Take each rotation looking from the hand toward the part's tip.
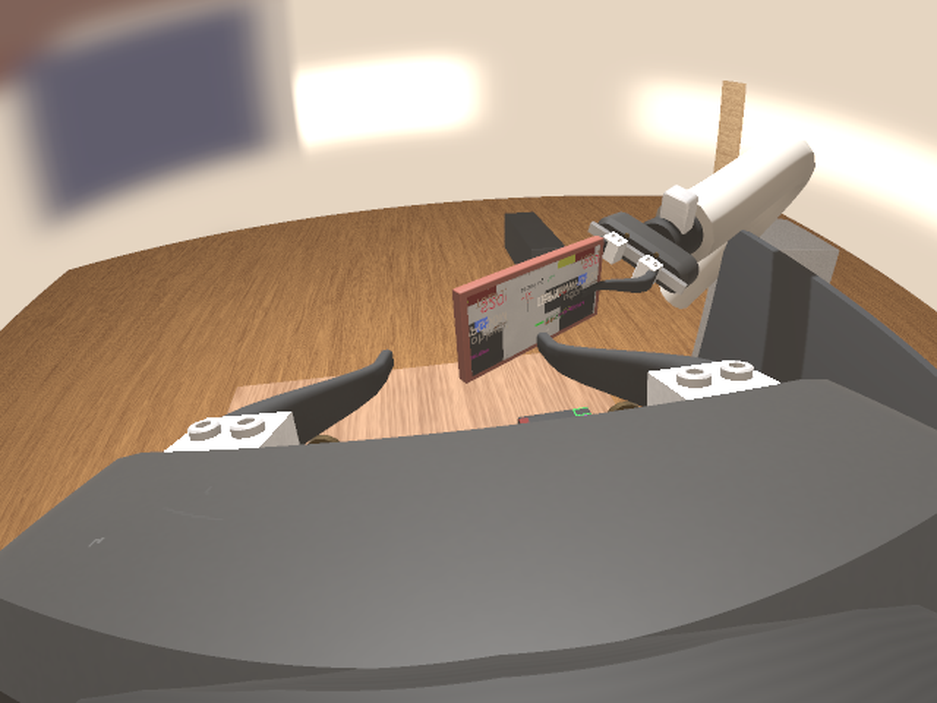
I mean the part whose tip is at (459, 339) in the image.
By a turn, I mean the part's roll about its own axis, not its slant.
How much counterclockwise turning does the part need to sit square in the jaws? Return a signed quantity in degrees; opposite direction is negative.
16
